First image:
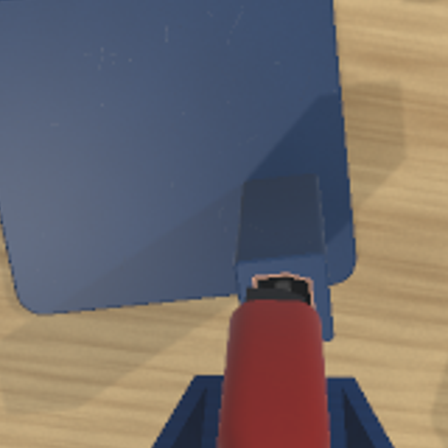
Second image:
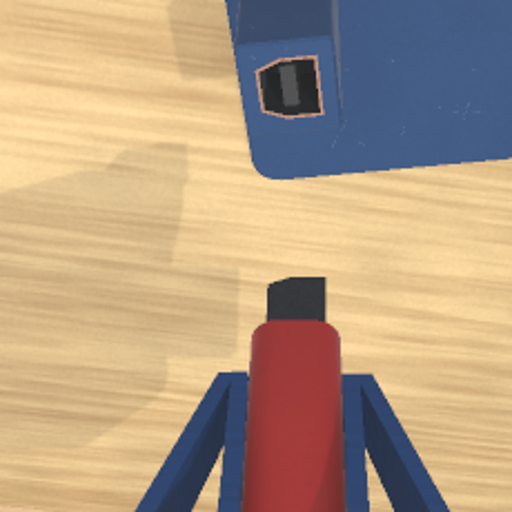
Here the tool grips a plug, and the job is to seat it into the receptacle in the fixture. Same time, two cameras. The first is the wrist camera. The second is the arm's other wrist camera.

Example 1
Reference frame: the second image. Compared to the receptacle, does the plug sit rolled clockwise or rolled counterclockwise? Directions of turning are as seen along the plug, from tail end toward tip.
clockwise
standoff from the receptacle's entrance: 33.9 mm
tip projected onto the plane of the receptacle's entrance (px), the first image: [276, 231]
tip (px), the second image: [296, 300]
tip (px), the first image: [275, 317]
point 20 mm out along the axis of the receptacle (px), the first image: [285, 356]
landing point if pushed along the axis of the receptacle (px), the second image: [298, 157]
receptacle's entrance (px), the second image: [289, 88]
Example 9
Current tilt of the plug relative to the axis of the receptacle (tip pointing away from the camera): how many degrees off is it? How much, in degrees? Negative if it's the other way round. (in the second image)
0.0
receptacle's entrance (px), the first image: [284, 302]
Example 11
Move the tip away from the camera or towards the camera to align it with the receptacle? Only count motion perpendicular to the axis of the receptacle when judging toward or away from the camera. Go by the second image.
towards
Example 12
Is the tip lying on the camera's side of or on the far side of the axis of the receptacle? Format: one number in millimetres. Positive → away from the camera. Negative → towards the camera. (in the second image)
+11.6
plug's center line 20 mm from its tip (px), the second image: [294, 408]
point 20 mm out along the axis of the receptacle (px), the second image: [287, 164]
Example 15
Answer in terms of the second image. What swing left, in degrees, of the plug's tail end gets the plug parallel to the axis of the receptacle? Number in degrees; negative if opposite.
0.0
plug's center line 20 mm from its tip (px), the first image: [274, 386]
